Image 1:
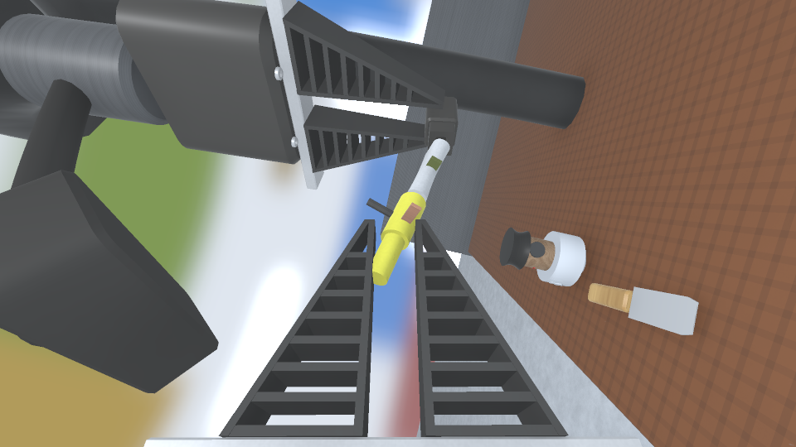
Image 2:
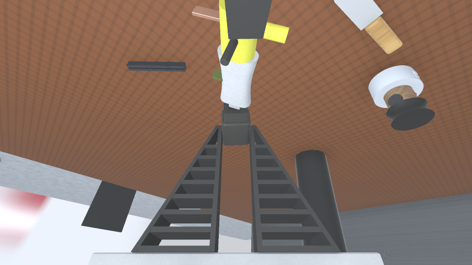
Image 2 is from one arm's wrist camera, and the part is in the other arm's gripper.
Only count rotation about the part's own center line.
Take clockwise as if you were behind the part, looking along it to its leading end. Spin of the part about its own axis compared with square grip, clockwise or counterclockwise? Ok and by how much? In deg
clockwise, 20°
